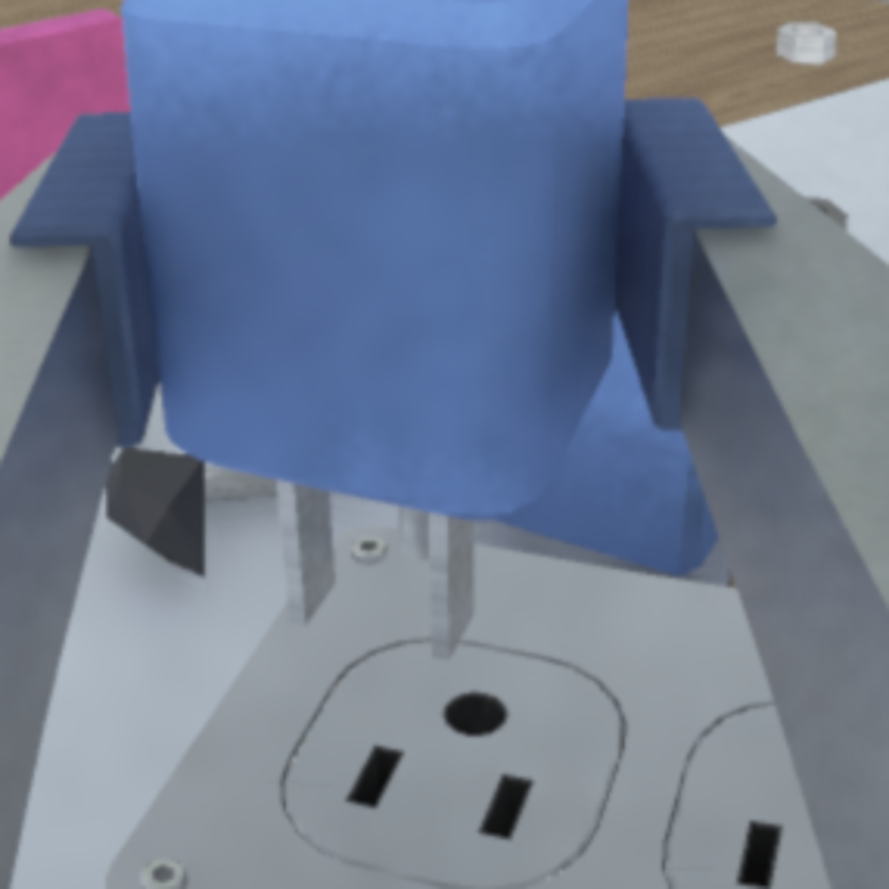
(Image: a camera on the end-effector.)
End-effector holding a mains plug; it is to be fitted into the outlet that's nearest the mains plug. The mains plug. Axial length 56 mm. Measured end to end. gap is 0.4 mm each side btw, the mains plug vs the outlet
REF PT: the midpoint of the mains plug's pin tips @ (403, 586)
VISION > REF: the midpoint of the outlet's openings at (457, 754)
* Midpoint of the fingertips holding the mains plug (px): (392, 201)
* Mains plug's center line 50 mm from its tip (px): (388, 26)
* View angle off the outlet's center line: 44.0°
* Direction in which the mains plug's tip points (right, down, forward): [0.00, 0.91, 0.40]
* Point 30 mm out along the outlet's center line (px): (454, 502)
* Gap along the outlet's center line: 20 mm
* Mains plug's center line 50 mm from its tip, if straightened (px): (388, 26)
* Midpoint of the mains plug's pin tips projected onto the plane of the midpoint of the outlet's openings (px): (410, 746)
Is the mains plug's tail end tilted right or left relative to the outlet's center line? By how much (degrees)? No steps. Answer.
0.0°
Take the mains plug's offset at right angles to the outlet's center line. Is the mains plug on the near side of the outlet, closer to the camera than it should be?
No
